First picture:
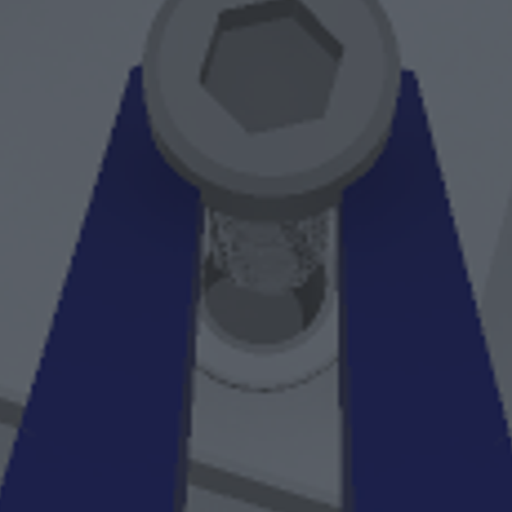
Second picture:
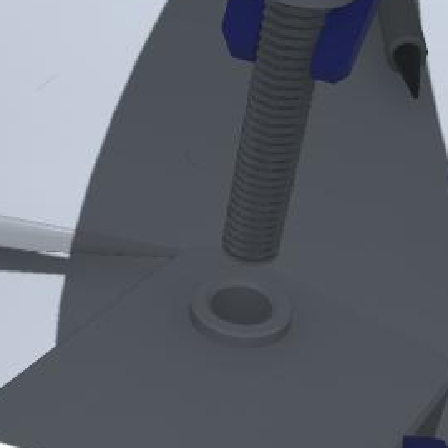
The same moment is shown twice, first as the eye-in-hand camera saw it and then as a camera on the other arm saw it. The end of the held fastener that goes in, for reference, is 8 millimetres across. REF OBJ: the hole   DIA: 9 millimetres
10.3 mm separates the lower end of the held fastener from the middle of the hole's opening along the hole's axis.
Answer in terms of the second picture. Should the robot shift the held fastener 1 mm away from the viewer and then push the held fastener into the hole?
No. Swing the held fastener's tail end 2° to the left, pivoting on its bottom. Then make that move, and push it straight in.
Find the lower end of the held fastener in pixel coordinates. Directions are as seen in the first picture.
(268, 236)
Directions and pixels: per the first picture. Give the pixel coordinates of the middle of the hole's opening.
(264, 279)
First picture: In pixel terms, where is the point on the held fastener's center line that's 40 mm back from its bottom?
(271, 92)
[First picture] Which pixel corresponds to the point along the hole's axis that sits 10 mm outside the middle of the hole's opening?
(271, 258)
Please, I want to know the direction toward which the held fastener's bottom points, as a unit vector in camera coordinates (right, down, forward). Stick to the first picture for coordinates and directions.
[-0.03, 0.39, 0.92]
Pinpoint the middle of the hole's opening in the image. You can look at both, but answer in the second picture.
(242, 301)
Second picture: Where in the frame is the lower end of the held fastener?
(249, 249)
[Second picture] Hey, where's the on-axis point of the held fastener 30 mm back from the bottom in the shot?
(289, 50)
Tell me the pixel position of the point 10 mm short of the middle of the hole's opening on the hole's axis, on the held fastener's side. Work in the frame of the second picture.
(250, 245)
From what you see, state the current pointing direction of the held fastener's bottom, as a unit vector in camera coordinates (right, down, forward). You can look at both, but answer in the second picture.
[-0.10, 0.76, 0.64]
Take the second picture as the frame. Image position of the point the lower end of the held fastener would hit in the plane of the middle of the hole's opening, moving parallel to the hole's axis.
(240, 307)
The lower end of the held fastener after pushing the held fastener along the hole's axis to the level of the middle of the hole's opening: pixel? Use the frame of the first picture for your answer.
(261, 259)
